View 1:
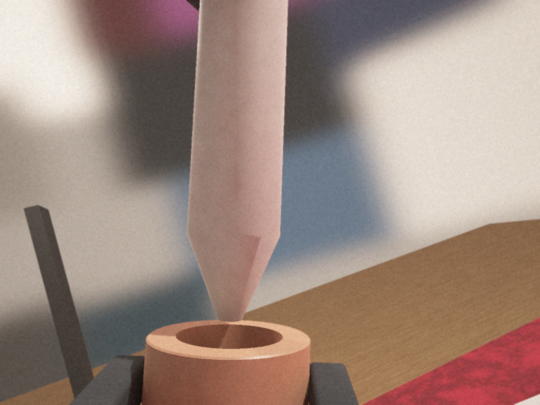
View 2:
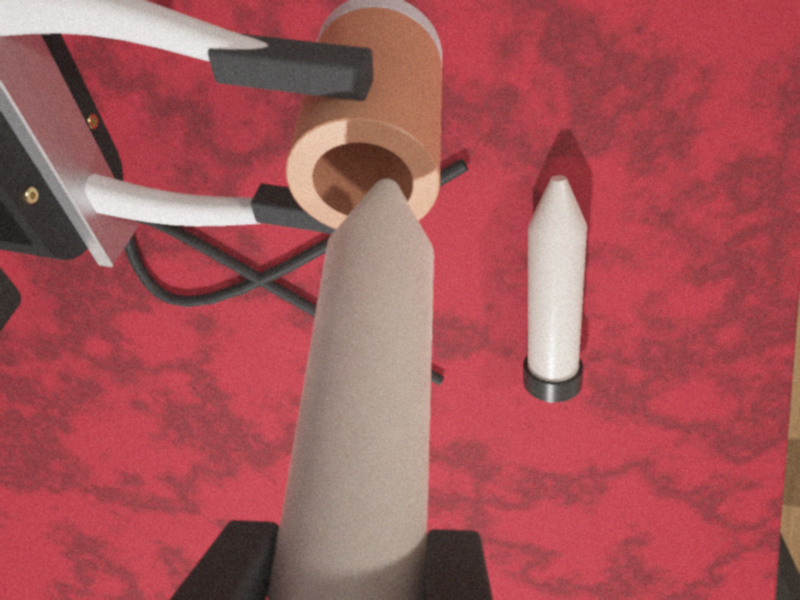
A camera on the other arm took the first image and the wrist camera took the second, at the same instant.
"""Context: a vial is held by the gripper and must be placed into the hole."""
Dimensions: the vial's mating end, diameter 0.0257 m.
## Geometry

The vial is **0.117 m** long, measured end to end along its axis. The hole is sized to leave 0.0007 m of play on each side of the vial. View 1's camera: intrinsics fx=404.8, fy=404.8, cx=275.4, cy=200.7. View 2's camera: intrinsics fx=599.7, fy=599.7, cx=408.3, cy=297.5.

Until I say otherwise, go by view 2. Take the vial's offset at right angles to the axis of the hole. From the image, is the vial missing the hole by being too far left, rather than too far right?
No
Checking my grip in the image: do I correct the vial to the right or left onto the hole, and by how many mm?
Left, 6 mm
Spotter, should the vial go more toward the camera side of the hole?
No
